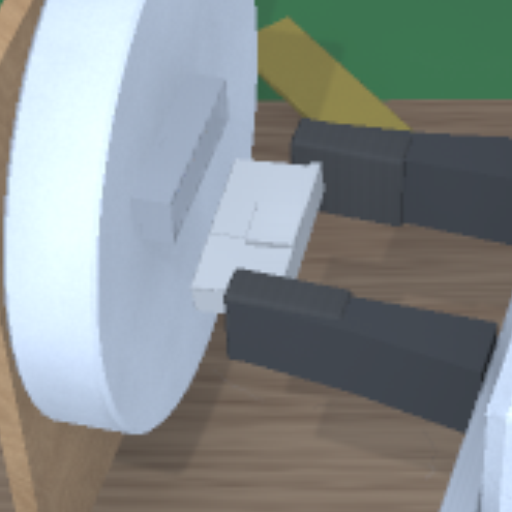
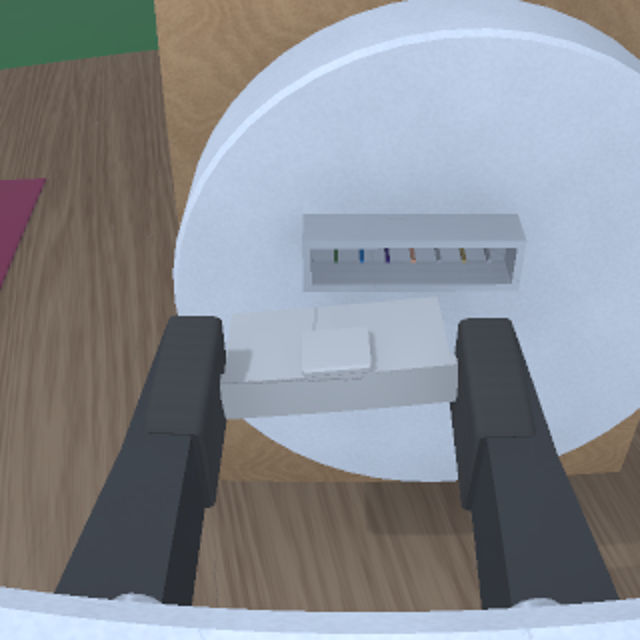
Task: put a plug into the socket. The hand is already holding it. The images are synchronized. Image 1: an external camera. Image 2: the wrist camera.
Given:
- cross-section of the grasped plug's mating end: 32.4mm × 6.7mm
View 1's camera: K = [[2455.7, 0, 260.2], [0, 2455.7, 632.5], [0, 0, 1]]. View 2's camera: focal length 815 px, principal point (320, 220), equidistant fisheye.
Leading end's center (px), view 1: (214, 233)
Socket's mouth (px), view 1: (200, 160)
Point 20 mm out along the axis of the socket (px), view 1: (301, 175)
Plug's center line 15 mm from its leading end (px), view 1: (291, 241)
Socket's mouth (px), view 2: (414, 267)
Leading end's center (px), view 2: (336, 321)
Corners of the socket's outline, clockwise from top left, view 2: (311, 248), (517, 247), (511, 284), (311, 285)
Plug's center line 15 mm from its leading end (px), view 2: (338, 384)
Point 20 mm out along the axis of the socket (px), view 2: (425, 351)
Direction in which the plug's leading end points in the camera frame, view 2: [-0.01, -0.51, 0.86]
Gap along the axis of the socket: 6 mm
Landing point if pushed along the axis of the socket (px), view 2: (335, 296)
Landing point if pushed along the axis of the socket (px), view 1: (183, 228)
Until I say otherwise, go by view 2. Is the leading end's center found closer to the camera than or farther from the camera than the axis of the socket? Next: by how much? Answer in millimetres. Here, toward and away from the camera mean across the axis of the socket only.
Farther, 5 mm
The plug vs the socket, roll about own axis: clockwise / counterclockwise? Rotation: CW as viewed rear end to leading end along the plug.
Counterclockwise
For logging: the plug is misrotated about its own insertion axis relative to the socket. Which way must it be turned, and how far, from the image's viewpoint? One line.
clockwise 5 degrees
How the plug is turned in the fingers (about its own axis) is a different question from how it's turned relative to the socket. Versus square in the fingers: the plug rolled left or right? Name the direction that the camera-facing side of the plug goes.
Left
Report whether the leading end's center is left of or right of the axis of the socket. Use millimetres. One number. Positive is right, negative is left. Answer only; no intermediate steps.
-13
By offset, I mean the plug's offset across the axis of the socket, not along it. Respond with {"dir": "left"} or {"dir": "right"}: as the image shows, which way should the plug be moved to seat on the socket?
{"dir": "right"}
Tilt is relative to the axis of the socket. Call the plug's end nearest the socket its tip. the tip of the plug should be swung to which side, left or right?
right
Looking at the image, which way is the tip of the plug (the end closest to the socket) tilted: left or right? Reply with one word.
left
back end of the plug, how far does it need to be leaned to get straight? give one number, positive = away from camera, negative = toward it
+3°
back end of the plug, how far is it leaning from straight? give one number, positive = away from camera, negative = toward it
-3°
